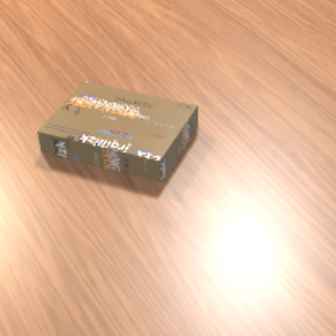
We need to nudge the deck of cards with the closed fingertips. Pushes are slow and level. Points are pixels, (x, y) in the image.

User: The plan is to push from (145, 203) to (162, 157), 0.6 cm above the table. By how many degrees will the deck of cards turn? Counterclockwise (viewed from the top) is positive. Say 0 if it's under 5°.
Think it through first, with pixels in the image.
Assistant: In the image, it goes mostly up.
The center of mass is at (120, 128).
The push's line passes right of the center of mass.
Pushing up, right of the center of mass, turns it counterclockwise.
Answer: 19
